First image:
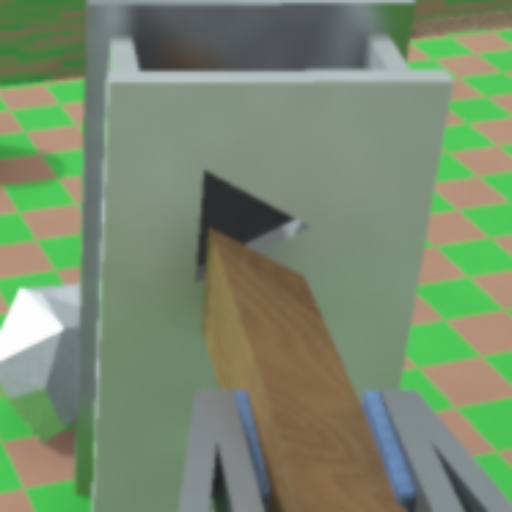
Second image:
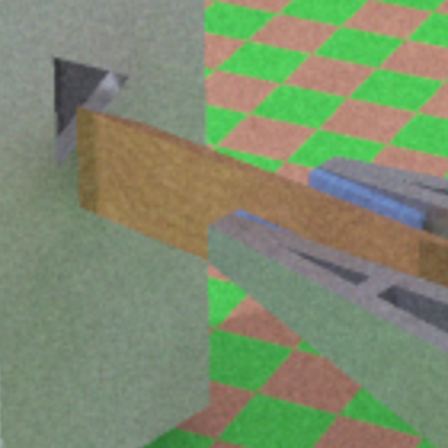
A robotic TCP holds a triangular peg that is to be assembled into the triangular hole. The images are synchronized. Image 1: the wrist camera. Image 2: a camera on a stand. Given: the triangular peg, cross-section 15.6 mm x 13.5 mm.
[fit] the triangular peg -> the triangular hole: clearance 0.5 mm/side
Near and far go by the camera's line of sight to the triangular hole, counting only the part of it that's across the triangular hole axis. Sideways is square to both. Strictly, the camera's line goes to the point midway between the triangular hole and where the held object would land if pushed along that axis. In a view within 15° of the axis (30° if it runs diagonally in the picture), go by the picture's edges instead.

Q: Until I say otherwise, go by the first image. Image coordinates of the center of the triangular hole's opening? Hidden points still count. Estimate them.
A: (236, 227)

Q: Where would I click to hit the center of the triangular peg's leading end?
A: (238, 278)

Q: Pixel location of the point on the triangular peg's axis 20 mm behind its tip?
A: (268, 360)

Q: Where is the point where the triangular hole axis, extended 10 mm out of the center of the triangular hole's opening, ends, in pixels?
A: (247, 264)

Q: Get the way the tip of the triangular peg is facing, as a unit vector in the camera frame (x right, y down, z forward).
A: [-0.06, -0.54, 0.84]

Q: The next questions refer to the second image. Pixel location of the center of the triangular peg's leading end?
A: (99, 145)

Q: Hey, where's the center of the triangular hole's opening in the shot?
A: (80, 100)

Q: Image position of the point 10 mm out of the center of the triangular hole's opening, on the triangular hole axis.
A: (132, 122)

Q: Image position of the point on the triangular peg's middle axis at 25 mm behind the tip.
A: (237, 200)

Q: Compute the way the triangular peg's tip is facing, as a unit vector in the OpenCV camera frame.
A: [-0.76, -0.20, 0.62]

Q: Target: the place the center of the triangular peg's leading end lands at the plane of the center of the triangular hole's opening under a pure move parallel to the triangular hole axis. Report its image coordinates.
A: (83, 138)

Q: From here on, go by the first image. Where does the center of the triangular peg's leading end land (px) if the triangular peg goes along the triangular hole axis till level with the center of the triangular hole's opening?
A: (235, 266)

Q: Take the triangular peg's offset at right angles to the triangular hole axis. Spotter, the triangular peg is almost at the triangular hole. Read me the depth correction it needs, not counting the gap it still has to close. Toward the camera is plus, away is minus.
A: +6 mm

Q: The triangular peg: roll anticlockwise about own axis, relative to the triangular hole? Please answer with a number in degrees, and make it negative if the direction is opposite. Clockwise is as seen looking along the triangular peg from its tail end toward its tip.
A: 0

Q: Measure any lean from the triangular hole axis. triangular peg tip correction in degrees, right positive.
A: 2

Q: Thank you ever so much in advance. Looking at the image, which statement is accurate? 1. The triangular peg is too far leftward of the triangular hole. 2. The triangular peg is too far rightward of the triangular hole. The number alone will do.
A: 1

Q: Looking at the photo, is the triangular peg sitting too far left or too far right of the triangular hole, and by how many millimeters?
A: Too far left, 2 mm

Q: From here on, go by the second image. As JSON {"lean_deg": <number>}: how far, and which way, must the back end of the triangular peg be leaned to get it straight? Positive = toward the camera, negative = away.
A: {"lean_deg": 2}

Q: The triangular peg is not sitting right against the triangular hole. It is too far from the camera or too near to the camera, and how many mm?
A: Too far from the camera, by 4 mm.
